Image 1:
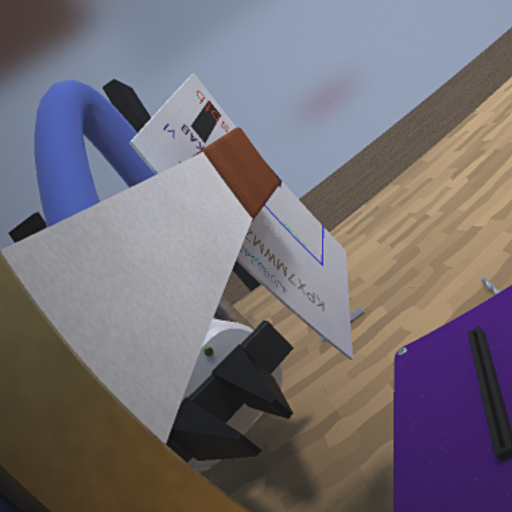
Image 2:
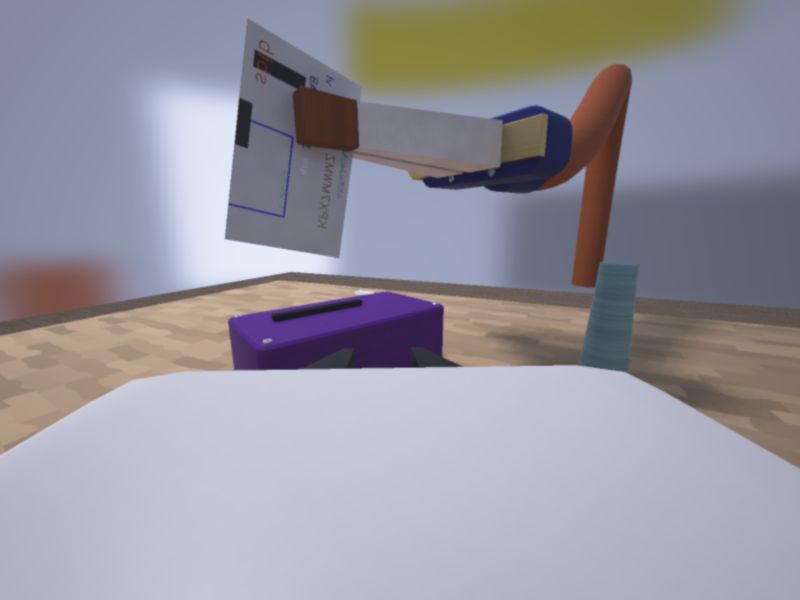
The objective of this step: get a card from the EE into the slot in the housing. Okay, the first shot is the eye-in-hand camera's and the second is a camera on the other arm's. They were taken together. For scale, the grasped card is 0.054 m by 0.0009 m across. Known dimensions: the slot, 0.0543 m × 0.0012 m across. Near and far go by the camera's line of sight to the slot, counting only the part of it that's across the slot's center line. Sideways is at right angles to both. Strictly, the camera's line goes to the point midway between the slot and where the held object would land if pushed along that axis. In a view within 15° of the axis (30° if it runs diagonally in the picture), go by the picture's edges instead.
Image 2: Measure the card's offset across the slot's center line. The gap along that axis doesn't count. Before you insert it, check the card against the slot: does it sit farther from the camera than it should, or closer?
Closer

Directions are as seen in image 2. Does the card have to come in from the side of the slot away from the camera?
No

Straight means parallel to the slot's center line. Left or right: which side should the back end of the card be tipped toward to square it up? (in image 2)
Left

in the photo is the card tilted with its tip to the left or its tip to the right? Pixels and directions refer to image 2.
left
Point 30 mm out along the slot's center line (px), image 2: (317, 256)
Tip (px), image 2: (288, 249)
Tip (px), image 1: (348, 299)
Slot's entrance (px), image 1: (485, 382)

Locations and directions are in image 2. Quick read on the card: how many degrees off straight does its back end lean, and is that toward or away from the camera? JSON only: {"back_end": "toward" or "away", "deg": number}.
{"back_end": "away", "deg": 6}

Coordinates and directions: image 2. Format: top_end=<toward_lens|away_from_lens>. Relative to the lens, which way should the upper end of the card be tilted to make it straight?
top_end=toward_lens

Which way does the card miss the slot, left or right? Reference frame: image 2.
left

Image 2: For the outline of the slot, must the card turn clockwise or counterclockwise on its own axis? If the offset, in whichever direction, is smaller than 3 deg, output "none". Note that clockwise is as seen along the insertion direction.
none
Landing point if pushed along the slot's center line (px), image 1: (410, 365)
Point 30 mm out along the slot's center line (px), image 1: (430, 324)
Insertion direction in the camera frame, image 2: [0.01, 0.97, 0.22]
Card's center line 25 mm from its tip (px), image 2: (294, 195)
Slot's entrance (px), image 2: (320, 306)
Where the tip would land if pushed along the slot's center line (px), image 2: (294, 324)

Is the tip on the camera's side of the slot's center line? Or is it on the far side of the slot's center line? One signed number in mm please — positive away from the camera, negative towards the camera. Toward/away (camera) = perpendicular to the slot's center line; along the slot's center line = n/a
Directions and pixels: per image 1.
+35.1

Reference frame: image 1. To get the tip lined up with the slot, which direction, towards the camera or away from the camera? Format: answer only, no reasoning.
Towards
